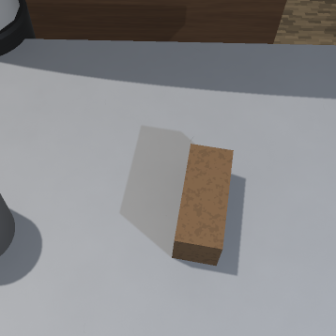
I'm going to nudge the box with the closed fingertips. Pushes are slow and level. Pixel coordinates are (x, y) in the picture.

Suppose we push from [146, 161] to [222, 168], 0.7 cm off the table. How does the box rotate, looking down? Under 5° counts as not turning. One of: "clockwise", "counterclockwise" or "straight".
clockwise
